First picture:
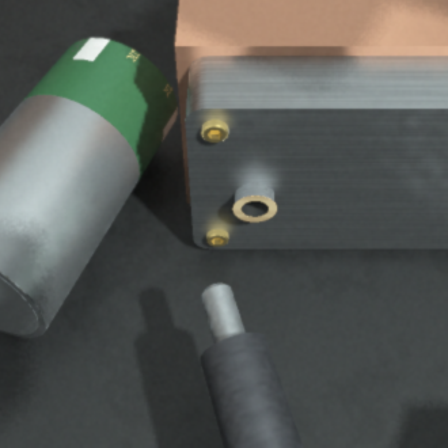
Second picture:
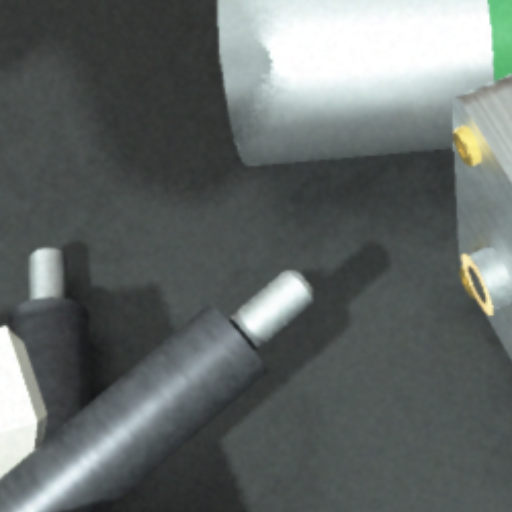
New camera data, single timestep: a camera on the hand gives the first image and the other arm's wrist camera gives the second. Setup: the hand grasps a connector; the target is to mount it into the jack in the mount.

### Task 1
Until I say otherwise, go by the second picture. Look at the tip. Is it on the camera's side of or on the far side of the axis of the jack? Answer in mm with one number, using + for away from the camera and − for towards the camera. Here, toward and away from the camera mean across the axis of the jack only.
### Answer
-2
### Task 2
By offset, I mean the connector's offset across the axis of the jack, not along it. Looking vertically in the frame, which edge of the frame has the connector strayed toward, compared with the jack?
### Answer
The top edge
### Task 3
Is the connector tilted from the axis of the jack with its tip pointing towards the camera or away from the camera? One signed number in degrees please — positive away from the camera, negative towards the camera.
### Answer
5
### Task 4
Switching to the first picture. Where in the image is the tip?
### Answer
[214, 288]
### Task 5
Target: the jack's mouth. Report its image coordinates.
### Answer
[255, 208]
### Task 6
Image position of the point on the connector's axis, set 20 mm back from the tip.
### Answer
[250, 404]
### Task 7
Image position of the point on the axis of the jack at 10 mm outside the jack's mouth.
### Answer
[256, 251]
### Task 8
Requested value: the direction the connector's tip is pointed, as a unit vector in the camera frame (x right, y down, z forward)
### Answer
[-0.29, -0.70, 0.65]
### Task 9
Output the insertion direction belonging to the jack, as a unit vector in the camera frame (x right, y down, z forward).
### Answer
[0.00, -0.69, 0.73]
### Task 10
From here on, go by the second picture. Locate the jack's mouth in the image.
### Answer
[477, 284]
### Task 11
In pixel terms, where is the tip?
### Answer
[304, 282]
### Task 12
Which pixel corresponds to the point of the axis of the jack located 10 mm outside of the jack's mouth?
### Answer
[409, 315]
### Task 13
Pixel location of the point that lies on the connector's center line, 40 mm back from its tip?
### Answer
[51, 497]
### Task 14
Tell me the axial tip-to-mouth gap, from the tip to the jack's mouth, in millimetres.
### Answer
21 mm
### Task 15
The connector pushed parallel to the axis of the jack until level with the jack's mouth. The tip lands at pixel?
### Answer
[450, 218]
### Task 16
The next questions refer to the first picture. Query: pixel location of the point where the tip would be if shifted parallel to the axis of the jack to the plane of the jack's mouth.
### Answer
[216, 192]
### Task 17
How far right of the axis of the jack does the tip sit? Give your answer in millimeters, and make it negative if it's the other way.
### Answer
-8
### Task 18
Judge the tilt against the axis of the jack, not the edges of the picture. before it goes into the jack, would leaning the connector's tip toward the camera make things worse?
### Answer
yes
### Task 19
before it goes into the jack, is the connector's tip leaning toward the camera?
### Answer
yes
